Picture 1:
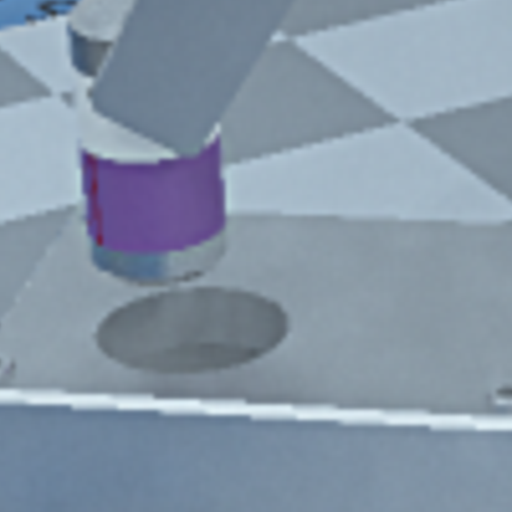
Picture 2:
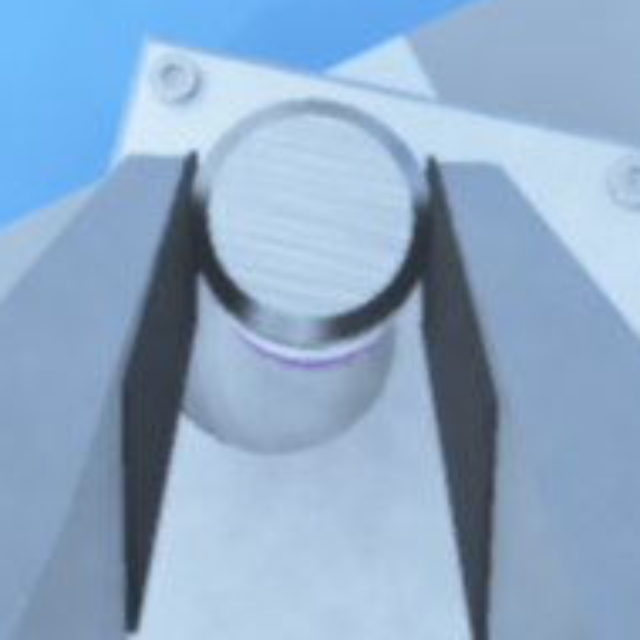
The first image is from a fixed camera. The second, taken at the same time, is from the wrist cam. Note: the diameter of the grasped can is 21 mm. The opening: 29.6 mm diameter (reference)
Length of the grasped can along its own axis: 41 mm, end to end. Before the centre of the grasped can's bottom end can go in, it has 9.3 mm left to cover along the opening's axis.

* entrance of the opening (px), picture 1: (192, 329)
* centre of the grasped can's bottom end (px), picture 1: (159, 261)
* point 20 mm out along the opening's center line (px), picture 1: (182, 205)
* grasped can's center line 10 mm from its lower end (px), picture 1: (154, 199)
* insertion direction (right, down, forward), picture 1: [0.07, 0.80, 0.59]
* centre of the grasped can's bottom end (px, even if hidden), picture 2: (309, 274)
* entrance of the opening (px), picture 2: (272, 322)
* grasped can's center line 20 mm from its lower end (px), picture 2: (309, 248)
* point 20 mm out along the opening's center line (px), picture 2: (267, 304)
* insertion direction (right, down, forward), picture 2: [0.08, 0.33, 0.94]
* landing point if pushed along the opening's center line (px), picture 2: (309, 284)
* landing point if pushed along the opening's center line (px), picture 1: (164, 318)

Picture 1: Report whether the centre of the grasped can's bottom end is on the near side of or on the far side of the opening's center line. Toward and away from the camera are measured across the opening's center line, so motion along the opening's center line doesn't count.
far side

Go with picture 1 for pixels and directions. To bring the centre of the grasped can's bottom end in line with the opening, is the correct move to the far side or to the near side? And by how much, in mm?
near side, 5 mm

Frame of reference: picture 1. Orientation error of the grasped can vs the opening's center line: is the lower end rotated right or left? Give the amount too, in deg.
0 deg

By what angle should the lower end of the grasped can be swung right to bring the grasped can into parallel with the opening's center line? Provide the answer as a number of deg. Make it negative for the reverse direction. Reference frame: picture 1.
0

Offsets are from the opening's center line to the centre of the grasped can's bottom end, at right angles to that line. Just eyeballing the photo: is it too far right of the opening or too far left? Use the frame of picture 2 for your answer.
It's too far right.
